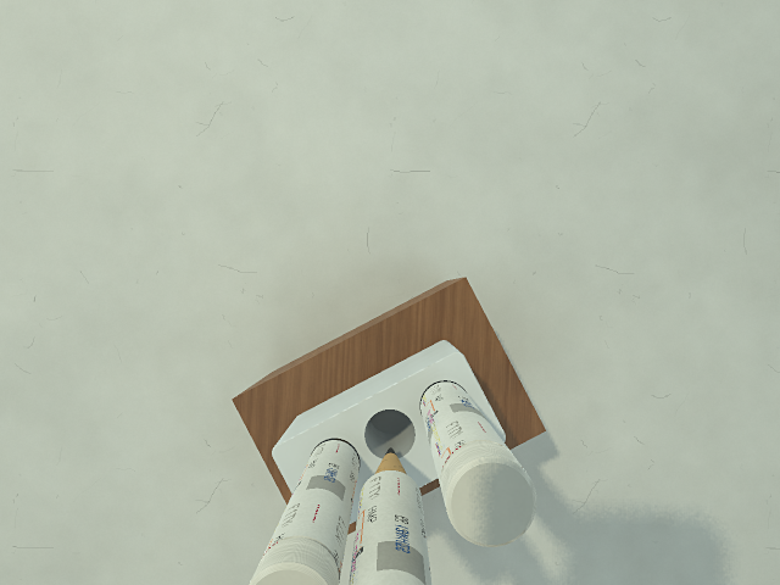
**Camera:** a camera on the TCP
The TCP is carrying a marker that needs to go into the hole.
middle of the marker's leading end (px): (390, 449)
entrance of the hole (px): (389, 434)
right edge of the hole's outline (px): (415, 434)
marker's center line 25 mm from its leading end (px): (390, 481)
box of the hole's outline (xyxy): [364, 409, 415, 459]
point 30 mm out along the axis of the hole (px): (389, 462)
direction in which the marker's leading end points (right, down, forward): [0.00, -0.10, 1.00]
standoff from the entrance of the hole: 0.0012 m
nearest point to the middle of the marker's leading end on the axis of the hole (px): (389, 435)
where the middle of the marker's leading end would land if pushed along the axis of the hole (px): (390, 448)

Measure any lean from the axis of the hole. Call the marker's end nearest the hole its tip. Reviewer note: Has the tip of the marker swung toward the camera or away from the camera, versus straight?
The tip has swung 6° toward the camera.

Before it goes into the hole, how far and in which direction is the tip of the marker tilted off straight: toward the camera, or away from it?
6° toward the camera

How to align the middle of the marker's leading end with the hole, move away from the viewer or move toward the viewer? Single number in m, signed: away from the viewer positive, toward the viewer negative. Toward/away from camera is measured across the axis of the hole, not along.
-0.0054

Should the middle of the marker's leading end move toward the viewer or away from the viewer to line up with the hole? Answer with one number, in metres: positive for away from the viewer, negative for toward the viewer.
-0.0054
